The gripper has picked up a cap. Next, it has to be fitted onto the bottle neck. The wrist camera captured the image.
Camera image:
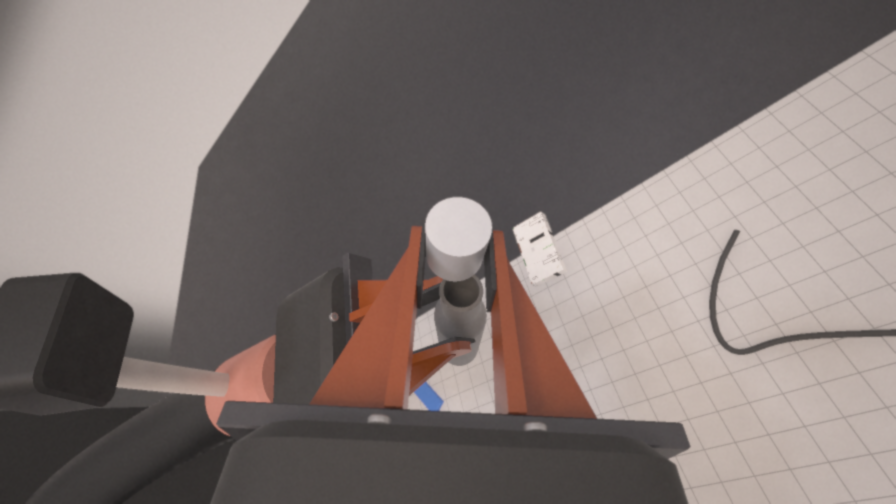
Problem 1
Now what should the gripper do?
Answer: Swing the cap's rear end 3° to the left, pivoting on its leading end. Shift the cap 3 mm to the right and 14 mm nearer to the camera. Then slide it straight on.

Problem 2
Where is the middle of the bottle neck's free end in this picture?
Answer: (461,290)

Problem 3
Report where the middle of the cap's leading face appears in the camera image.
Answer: (454,254)

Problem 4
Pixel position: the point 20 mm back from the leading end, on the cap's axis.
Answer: (457,232)

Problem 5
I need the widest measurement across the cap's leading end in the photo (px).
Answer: 56 px

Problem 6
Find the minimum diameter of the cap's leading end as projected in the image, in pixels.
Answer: 51 px

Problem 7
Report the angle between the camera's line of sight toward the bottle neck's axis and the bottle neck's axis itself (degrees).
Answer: 19°

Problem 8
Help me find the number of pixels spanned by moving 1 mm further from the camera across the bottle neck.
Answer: 2.5

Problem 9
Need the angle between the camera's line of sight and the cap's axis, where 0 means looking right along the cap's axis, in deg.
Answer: 23°

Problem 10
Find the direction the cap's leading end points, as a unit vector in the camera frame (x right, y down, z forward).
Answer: [-0.03, 0.41, 0.91]

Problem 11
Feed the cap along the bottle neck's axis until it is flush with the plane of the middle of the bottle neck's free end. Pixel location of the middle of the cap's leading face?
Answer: (454,255)
